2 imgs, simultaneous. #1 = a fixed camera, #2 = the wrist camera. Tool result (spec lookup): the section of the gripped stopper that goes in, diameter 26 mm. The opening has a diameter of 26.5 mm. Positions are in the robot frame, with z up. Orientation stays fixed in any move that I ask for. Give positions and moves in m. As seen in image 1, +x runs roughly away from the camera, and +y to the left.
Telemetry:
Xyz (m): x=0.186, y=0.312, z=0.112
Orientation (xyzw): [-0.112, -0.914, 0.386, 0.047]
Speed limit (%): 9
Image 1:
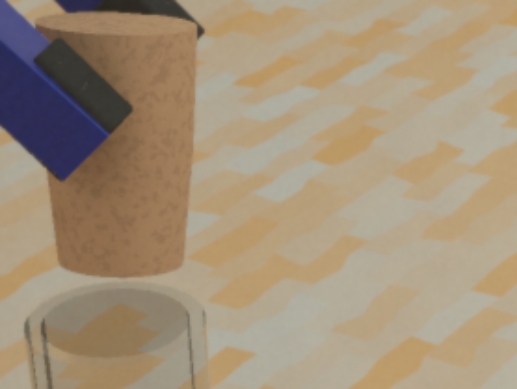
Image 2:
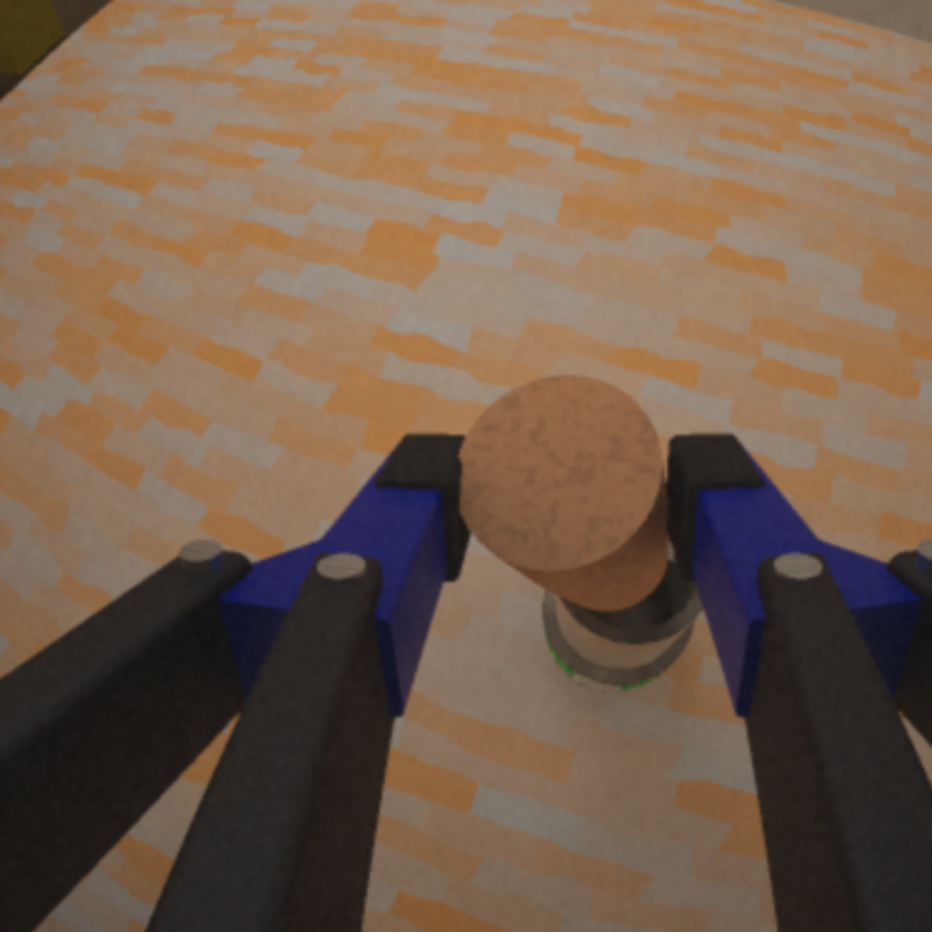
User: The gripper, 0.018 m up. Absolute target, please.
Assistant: x=0.186, y=0.312, z=0.130

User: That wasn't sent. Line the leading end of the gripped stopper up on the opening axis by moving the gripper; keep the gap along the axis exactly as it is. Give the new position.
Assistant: x=0.180, y=0.313, z=0.112

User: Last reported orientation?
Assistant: [-0.112, -0.914, 0.386, 0.047]
